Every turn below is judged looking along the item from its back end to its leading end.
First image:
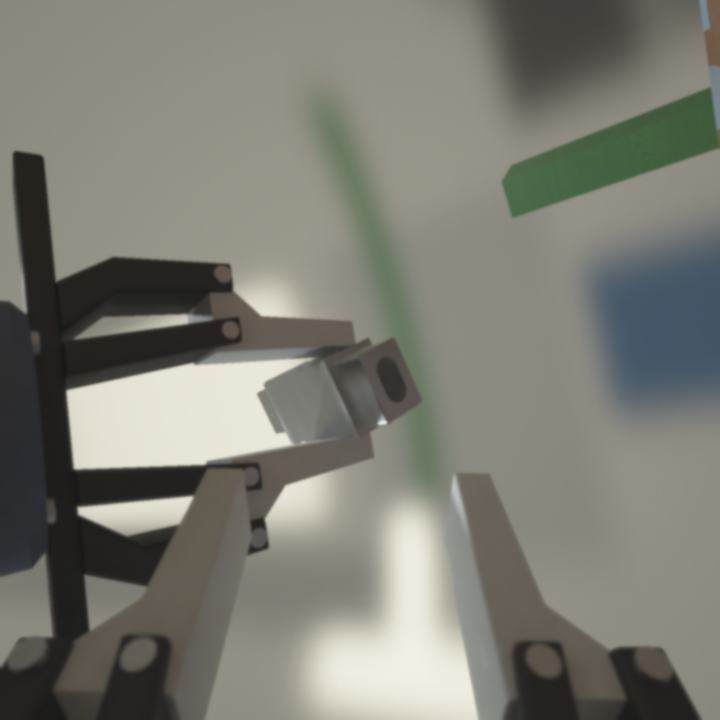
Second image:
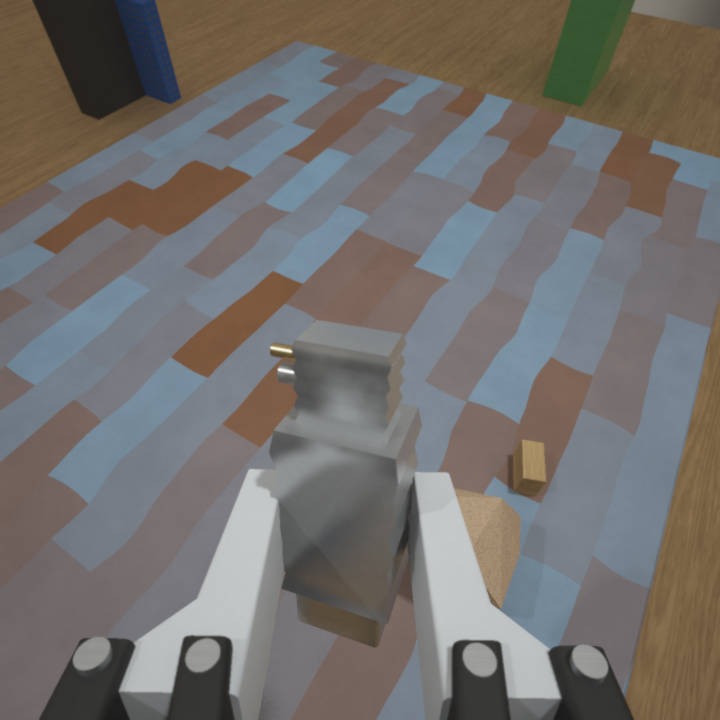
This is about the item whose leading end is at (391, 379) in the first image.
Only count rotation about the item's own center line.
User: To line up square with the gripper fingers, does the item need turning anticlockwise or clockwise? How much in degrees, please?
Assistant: Anticlockwise, 19 degrees
